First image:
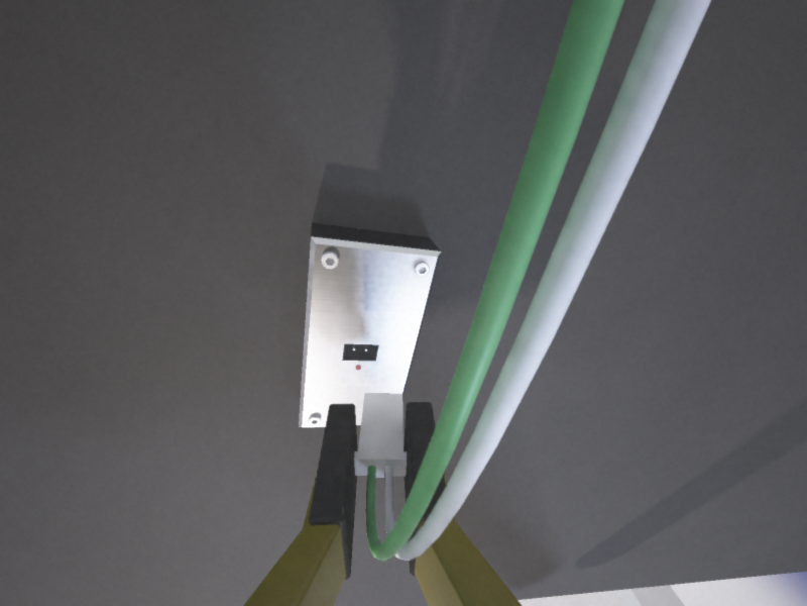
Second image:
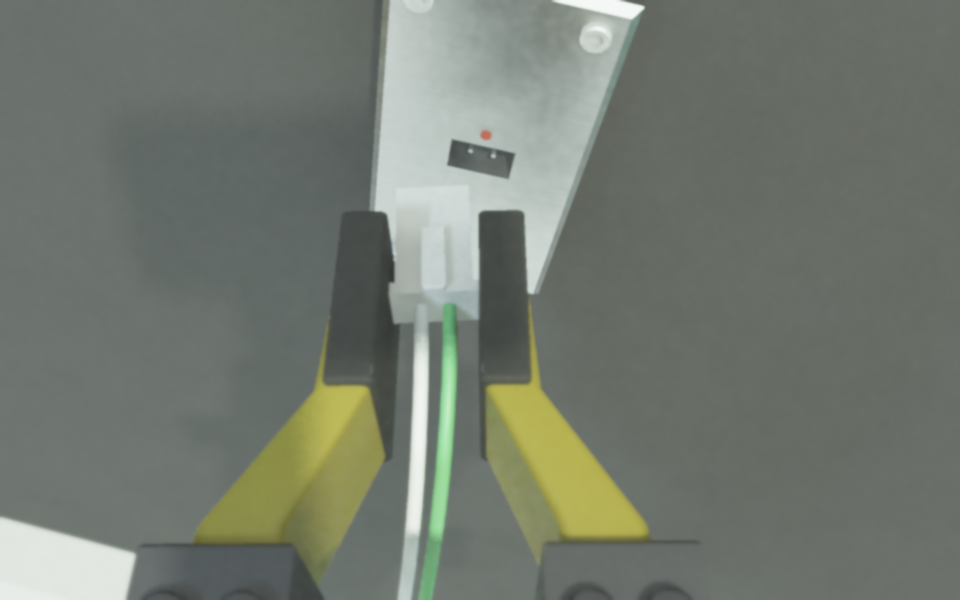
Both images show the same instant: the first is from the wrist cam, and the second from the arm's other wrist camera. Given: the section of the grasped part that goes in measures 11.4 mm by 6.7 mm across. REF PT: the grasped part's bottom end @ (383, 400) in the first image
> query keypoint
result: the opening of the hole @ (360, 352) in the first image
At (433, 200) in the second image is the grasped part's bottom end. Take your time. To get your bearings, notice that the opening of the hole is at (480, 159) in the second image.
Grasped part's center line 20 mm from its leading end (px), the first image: (380, 461)
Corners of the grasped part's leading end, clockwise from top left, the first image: (364, 392), (402, 392), (401, 407), (365, 407)
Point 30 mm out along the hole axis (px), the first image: (373, 425)
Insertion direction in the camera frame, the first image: [-0.22, -0.50, 0.84]
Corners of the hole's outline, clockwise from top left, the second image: (451, 138), (515, 153), (508, 179), (446, 165)
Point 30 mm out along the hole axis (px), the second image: (451, 294)
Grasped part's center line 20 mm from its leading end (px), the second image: (435, 297)
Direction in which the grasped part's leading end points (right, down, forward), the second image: [-0.04, -0.80, 0.60]
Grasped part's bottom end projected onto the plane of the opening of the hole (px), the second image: (451, 130)
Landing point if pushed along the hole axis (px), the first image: (375, 365)
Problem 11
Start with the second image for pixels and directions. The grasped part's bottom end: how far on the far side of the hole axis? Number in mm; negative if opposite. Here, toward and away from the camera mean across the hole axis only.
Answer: -5.1
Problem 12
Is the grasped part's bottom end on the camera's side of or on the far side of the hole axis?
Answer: Camera's side
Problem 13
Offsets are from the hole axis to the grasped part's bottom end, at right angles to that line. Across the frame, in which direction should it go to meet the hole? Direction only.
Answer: right
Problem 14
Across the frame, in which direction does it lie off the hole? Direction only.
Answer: left
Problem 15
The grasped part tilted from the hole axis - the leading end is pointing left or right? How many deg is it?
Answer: Left, 11 degrees
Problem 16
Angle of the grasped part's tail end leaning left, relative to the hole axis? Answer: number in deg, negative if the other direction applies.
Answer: -11
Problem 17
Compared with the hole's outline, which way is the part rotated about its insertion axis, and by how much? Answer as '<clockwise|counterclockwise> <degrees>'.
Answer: counterclockwise 10
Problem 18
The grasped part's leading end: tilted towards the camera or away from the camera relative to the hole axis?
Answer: Away
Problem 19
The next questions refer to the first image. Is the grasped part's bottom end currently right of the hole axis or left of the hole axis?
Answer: Right
